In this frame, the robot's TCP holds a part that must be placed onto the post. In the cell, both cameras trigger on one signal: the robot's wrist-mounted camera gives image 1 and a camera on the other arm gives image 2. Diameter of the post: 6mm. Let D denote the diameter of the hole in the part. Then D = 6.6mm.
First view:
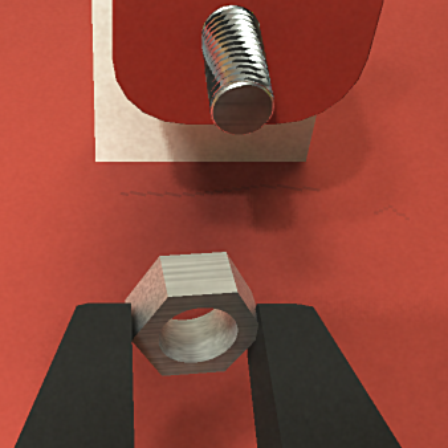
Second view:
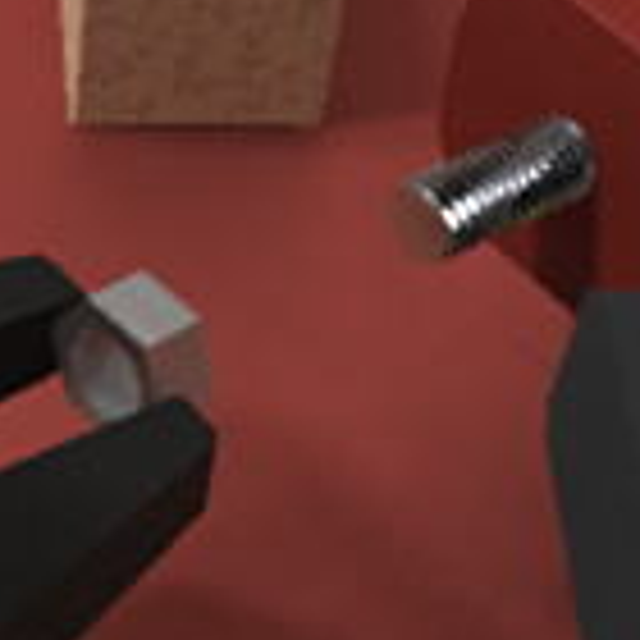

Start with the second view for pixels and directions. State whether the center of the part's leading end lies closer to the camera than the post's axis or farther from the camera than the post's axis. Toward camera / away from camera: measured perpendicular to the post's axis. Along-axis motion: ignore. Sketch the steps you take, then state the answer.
The second view: leading end at x=163, y=346, post at x=416, y=224
The first view: leading end at x=188, y=293, post at x=242, y=110
Let g be the gap along the axis, d the offset away from the second view's camera, and s the offset downward in the second view
s ≈ 0.2 mm
In the second view it looks 18.0 mm out along the axis: 0.83 g + 0.57 d = 18.0
In the first view it looks -7.0 mm across the axis (right is positive): -0.77 d + 0.63 s = -7.0
Solving: g = 15.3 mm, d = 9.3 mm
Final answer: Farther
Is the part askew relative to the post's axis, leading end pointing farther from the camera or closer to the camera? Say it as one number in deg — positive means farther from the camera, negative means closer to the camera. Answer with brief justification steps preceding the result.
If it were straight, the part would be seen about 62° from end-on
It's seen about 55° from end-on
Its back end leans 62 - 55 = 7° closer to the camera, so its leading end points farther from the camera
Final answer: 7
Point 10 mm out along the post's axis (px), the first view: x=254, y=184
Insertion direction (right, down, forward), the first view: [0.00, -0.79, 0.61]
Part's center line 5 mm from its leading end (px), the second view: x=106, y=375
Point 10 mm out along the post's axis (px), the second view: x=295, y=281
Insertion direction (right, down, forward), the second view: [0.84, -0.39, 0.37]
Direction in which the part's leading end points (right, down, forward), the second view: [0.78, -0.39, 0.49]
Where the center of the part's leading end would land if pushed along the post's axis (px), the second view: x=347, y=260
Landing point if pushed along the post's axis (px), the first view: x=179, y=174
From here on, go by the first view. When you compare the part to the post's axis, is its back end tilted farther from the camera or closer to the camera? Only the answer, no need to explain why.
Closer
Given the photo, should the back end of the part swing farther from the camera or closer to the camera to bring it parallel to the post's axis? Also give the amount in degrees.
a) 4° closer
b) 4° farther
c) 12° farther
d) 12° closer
b
